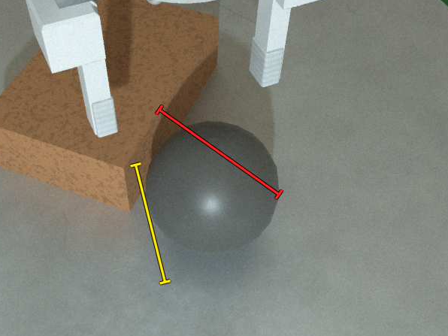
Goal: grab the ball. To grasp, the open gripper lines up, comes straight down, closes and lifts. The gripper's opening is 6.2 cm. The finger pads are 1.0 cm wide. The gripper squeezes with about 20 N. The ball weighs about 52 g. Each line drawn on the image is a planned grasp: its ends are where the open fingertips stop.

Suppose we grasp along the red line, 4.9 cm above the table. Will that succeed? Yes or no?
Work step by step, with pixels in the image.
Open fingertips: (159, 109) and (278, 194)
Way in: clear.
The fingers overlap it by 0.5 cm from their tips.
They meet a corner or a slope.
That's too steep for friction to hold.
Answer: No
